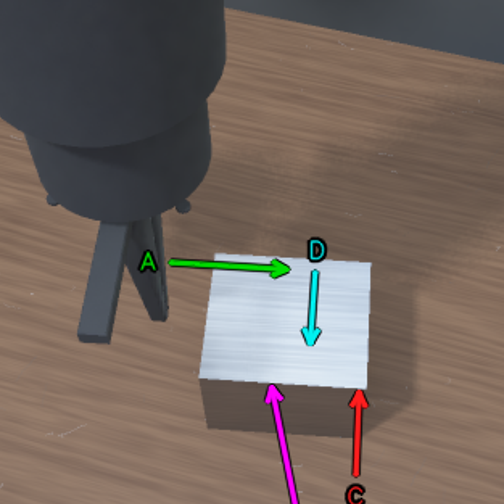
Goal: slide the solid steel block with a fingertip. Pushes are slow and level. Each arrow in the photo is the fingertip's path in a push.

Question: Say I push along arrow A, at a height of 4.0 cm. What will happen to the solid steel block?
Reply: It slides, and turns clockwise by about 30° (seen from above).
